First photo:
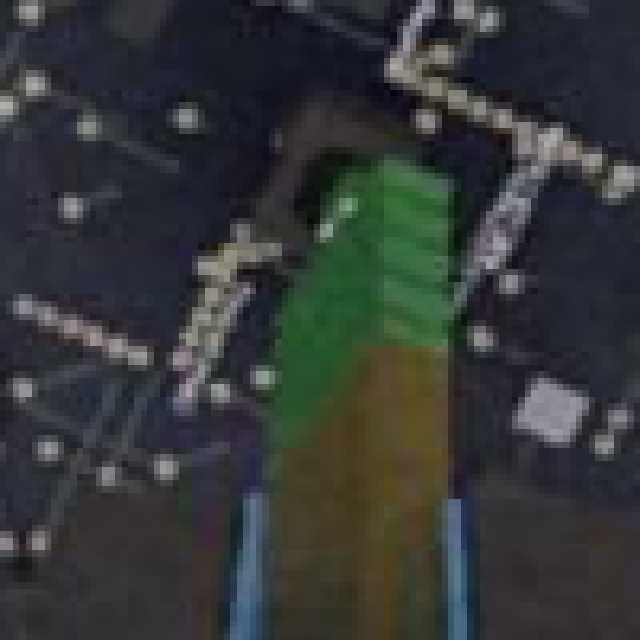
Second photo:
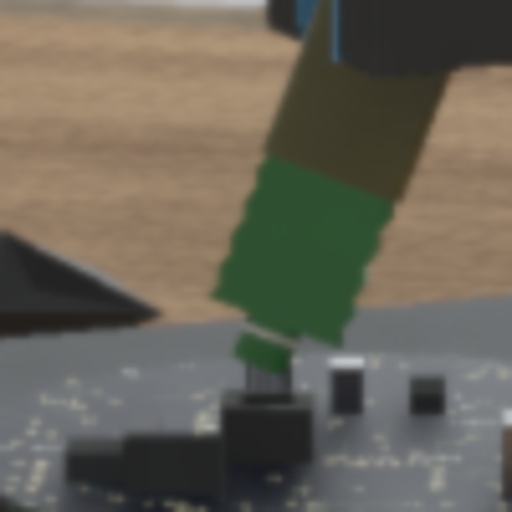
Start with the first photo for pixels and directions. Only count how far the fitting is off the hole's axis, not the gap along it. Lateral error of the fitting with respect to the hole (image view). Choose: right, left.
Right

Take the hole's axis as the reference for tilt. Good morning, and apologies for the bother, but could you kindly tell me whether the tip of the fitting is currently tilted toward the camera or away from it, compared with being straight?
Toward

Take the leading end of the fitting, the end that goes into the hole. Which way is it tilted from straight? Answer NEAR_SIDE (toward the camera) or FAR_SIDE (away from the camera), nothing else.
NEAR_SIDE
